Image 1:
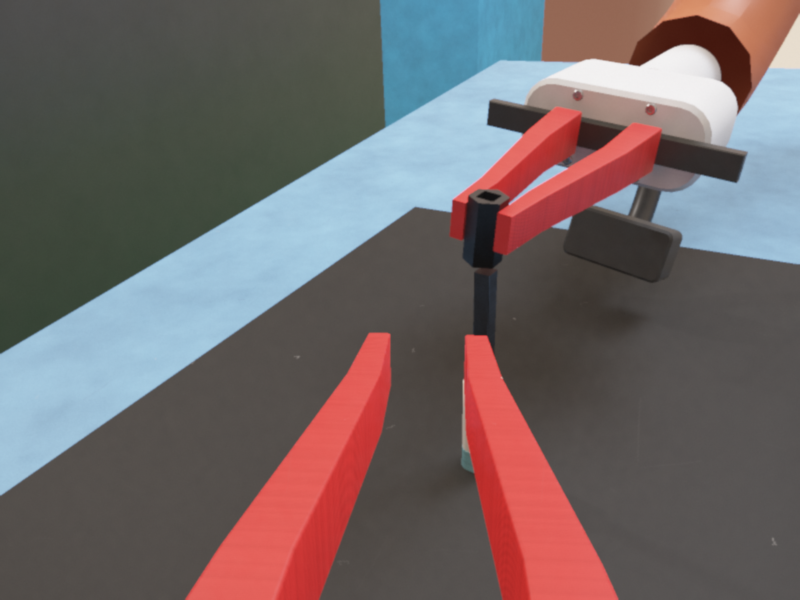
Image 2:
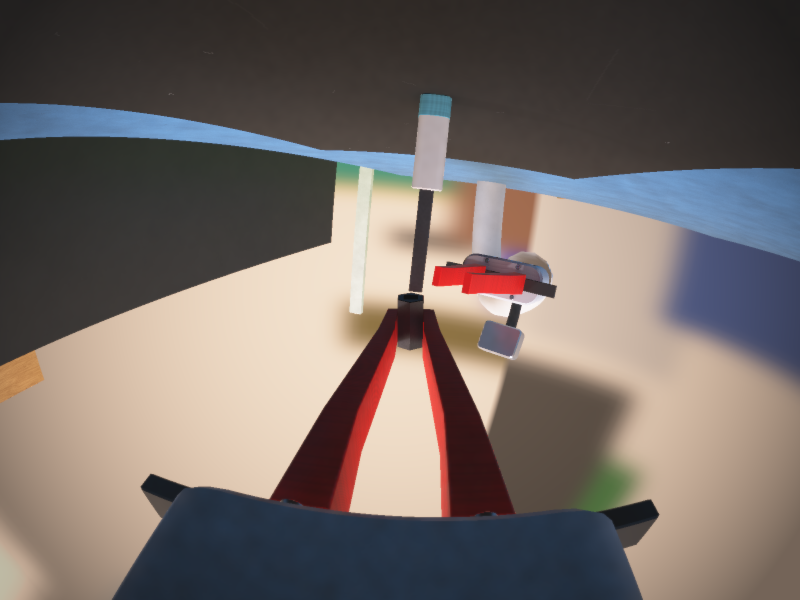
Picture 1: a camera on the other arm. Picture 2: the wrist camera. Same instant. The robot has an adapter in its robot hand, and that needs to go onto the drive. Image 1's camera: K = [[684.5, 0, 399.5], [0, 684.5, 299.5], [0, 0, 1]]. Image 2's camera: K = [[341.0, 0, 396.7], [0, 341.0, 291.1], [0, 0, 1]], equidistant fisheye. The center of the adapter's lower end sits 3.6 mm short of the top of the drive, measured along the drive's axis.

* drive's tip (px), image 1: (485, 270)
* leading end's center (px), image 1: (482, 260)
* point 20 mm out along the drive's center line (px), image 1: (487, 218)
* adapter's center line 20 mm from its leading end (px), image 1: (487, 208)
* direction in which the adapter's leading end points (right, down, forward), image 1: [-0.03, 0.85, 0.53]
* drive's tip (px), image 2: (415, 290)
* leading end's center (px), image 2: (410, 297)
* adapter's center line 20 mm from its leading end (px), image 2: (410, 335)
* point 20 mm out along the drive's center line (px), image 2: (410, 329)
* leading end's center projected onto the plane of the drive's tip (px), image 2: (411, 289)
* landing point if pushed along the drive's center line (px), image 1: (481, 269)
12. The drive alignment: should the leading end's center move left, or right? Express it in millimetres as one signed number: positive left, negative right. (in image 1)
-1.4
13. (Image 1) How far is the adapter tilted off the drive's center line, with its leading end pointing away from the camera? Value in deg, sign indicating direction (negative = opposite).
4
